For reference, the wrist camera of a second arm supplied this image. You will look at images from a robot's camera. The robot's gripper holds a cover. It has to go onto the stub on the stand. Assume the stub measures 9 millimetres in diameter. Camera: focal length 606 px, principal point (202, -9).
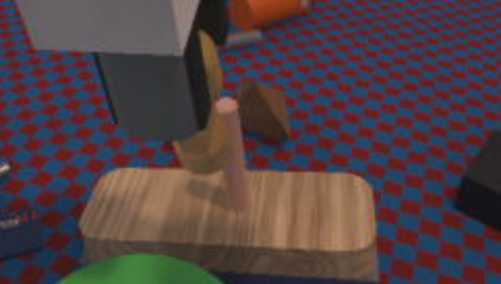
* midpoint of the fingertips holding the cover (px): (176, 72)

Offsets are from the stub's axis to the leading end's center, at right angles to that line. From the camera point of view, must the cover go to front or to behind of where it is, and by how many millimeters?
To behind, 29.4 mm

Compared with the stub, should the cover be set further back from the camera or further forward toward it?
Further back
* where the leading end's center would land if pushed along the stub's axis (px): (207, 158)
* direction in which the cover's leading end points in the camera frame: [0.16, 0.67, 0.73]
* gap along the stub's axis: 3.5 mm
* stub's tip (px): (225, 102)

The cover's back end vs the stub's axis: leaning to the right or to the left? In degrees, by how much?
left, 4.0°
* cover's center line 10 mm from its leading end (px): (200, 134)

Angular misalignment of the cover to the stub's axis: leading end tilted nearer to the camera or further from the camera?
further

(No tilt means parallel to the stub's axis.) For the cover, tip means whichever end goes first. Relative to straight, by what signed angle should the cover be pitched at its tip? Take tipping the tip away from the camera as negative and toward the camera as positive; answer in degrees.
+22.3°
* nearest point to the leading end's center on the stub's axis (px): (224, 95)
